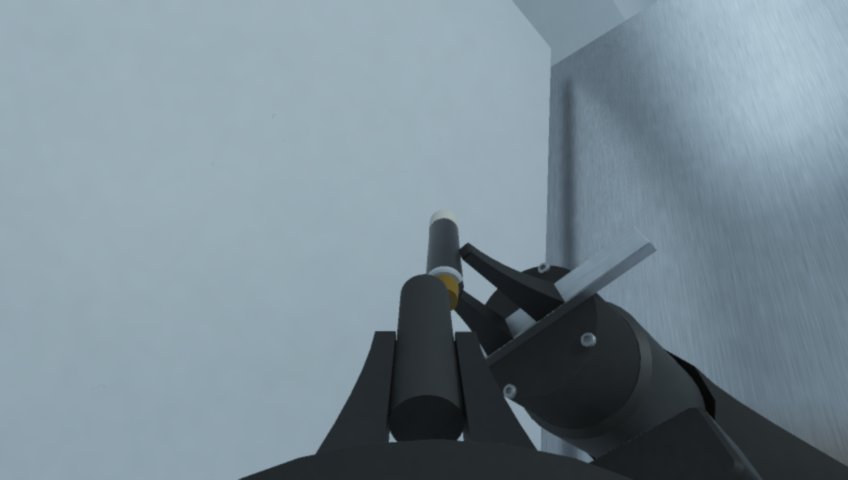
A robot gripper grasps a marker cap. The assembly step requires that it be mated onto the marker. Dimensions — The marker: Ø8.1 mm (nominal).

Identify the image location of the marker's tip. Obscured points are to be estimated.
(444,310)
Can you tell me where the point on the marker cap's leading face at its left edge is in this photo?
(400,294)
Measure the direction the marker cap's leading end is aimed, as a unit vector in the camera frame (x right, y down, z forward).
[-0.01, -0.38, 0.93]
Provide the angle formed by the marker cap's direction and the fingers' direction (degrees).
0 degrees
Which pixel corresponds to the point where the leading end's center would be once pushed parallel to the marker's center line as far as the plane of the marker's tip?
(424,288)
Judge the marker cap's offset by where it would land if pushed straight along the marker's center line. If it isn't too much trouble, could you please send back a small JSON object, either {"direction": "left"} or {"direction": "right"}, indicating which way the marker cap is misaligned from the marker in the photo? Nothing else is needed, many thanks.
{"direction": "left"}
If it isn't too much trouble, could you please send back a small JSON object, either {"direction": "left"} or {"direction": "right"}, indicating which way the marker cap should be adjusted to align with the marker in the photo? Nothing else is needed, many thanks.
{"direction": "right"}
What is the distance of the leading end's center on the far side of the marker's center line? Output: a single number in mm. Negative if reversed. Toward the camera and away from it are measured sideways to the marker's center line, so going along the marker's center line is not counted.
-6
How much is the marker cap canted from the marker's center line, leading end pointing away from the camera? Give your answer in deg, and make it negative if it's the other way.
-1
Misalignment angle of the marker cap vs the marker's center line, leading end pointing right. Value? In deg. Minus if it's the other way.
-3
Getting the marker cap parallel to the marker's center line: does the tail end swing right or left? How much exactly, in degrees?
Left, 3 degrees
